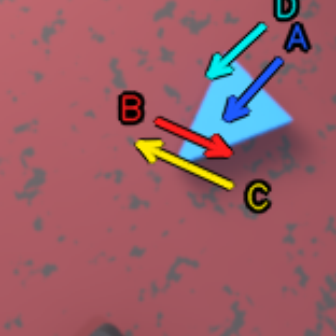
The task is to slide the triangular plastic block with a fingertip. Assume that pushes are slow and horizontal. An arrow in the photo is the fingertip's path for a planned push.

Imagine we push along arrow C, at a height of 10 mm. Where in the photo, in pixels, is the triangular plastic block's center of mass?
[230, 113]

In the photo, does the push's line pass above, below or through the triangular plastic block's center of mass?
Below it

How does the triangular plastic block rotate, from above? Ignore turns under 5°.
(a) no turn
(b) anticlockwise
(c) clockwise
c
